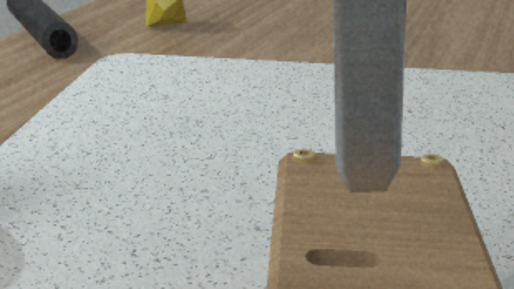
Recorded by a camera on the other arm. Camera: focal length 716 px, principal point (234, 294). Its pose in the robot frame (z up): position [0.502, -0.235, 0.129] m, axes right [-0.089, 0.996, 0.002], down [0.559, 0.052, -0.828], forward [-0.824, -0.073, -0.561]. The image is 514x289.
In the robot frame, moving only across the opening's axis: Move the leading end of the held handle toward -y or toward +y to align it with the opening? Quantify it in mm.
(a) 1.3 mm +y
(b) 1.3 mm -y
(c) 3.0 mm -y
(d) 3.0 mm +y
c
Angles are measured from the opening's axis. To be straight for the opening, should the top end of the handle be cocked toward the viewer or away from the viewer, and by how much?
Toward the viewer, 3°
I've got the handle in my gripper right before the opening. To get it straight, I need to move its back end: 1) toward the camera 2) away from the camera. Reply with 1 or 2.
1
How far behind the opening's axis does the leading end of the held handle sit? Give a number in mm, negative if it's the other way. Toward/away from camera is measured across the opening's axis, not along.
1.3
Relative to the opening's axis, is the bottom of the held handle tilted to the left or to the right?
right
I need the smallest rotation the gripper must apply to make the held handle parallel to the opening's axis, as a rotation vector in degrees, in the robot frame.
[-5, 3, 0]
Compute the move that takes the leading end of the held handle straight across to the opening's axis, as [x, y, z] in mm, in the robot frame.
[1.0, -3.0, 0.0]
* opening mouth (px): (342, 258)
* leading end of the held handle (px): (367, 190)
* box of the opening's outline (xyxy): [305, 248, 379, 267]
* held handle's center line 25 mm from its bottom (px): (369, 21)
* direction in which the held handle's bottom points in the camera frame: [0.09, 0.86, 0.50]
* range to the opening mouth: 12.0 cm
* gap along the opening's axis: 12.0 mm
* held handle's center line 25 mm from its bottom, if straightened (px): (387, 23)
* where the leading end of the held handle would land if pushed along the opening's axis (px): (360, 255)
